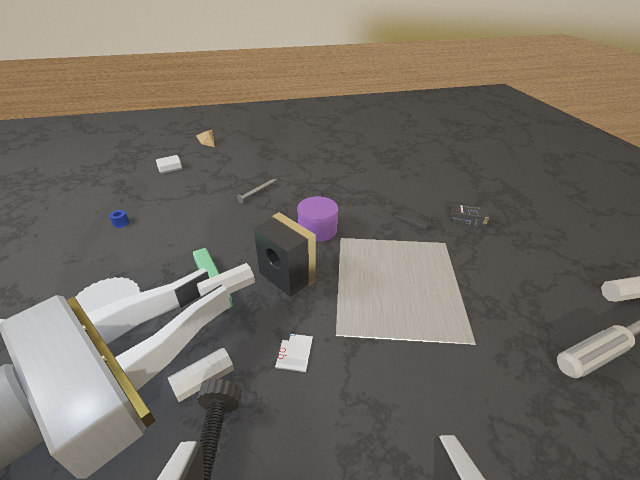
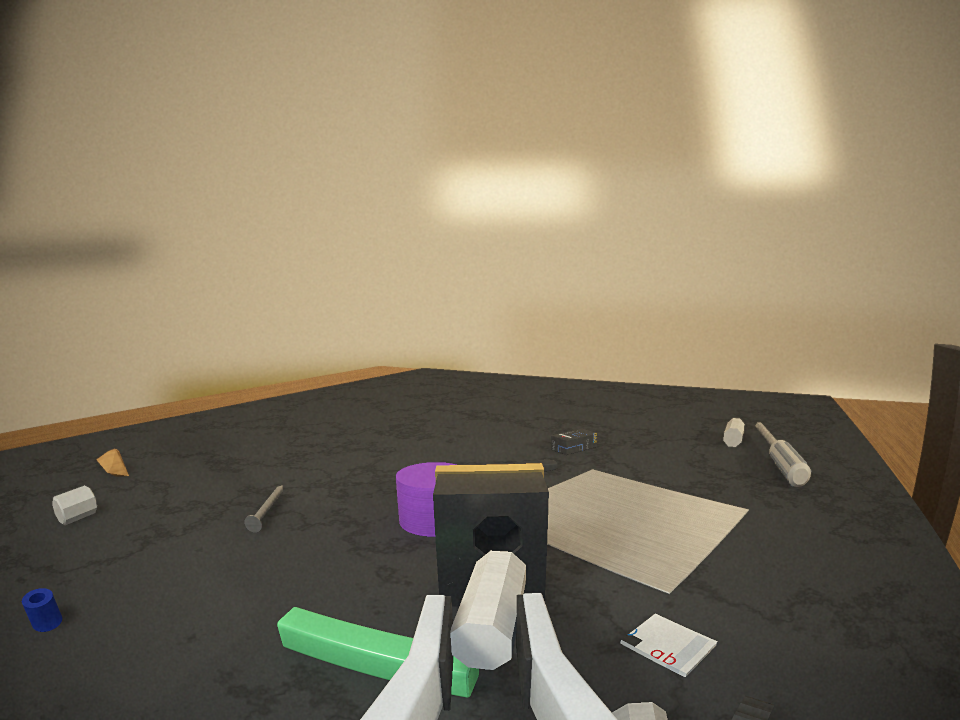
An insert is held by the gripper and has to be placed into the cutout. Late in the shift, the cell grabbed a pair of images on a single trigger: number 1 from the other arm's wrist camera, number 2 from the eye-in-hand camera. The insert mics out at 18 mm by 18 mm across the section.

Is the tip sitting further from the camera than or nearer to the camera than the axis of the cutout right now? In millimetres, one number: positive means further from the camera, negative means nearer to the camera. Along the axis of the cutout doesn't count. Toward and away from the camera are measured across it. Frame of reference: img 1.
0
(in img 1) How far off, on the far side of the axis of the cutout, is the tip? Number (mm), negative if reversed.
0
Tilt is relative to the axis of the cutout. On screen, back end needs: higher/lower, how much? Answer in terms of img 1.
Lower, 8.0°
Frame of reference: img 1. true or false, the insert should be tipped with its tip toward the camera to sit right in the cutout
false
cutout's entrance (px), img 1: (273, 258)
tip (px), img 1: (249, 273)
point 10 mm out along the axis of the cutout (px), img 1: (264, 263)
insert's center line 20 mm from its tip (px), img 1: (228, 282)
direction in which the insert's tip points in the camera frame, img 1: [0.82, -0.35, 0.45]
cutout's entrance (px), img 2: (497, 538)
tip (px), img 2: (501, 572)
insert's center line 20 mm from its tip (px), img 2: (492, 603)
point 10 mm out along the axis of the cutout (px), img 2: (498, 549)
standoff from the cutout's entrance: 26 mm
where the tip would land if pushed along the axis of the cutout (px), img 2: (498, 538)
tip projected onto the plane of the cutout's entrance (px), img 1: (273, 258)
